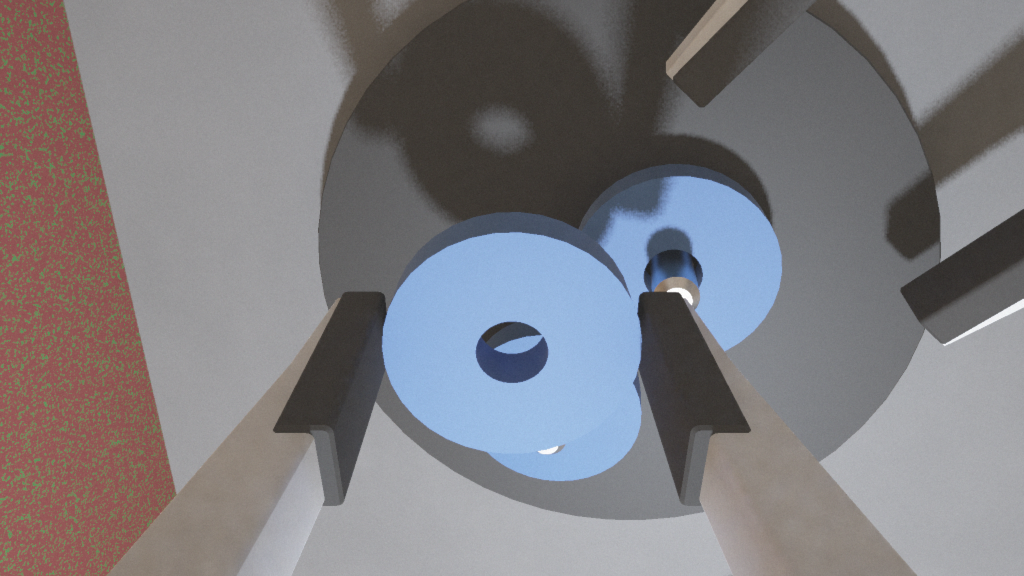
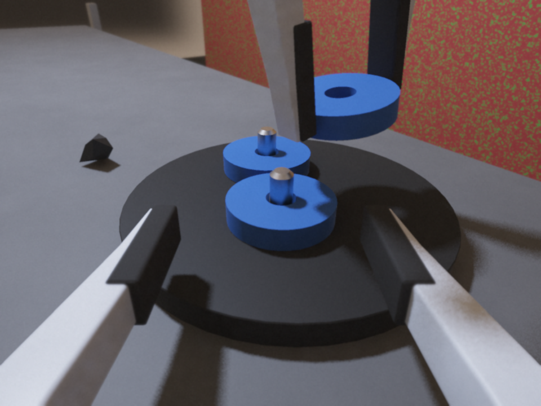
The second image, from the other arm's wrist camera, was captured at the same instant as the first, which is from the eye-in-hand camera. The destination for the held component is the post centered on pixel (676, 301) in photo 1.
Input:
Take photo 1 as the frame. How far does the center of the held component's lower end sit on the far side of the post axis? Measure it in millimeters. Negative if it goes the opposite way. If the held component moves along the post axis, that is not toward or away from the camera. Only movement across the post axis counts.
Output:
-0.1
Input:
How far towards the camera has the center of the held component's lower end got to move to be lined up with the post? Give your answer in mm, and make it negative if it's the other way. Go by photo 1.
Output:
-0.1
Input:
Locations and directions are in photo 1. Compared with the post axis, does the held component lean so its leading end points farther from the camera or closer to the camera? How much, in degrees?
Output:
0°
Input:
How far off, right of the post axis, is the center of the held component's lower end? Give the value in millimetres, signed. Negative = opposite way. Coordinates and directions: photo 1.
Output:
-32.3
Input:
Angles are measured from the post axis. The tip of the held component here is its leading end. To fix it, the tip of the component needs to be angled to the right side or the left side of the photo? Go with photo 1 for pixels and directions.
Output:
It needs to be angled to the right side.
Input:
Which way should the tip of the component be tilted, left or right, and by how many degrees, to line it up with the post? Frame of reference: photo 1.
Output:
Right, 9 degrees
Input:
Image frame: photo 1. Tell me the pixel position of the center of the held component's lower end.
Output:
(512, 325)
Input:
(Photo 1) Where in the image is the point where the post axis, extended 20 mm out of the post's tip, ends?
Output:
(684, 351)
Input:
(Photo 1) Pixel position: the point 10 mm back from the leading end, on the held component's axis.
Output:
(512, 352)
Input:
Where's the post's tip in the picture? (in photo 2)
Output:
(281, 170)
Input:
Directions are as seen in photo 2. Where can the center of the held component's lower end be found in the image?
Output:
(340, 115)
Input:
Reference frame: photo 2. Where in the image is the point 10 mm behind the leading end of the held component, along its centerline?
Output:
(340, 92)
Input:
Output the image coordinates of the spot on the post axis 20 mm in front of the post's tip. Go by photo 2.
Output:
(283, 121)
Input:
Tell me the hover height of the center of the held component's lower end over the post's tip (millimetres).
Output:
16.2 mm
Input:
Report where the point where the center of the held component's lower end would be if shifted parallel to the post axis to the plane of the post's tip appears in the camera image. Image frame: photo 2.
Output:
(336, 150)
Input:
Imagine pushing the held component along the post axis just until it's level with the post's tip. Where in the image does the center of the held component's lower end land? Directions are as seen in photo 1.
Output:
(523, 288)
